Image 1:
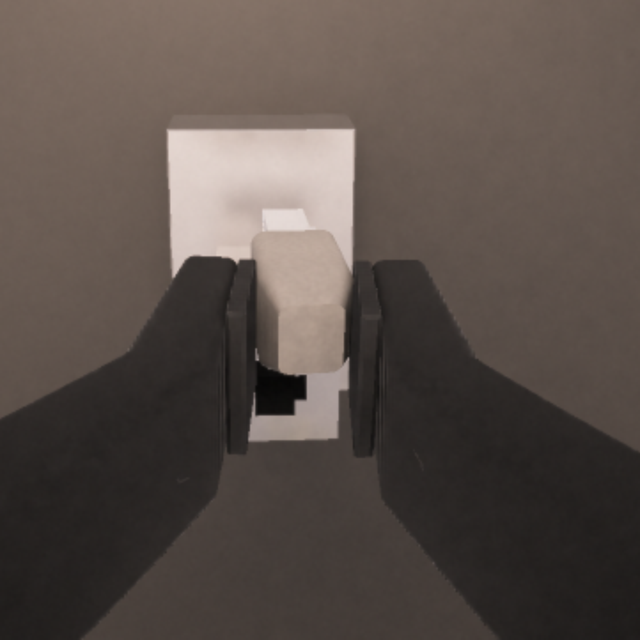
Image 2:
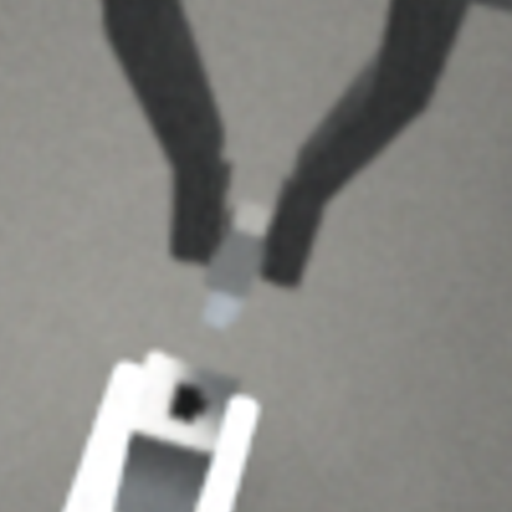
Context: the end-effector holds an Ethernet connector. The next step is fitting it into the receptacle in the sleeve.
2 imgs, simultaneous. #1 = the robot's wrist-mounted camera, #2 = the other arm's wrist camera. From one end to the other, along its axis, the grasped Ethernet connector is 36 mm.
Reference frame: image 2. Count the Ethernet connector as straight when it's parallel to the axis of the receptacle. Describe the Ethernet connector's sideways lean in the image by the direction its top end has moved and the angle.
Right, 4°

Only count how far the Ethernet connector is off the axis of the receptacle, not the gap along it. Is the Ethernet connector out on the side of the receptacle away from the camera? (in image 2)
Yes

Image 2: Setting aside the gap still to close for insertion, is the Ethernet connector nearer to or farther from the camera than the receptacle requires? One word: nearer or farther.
farther

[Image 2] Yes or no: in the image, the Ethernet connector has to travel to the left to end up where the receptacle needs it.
Yes
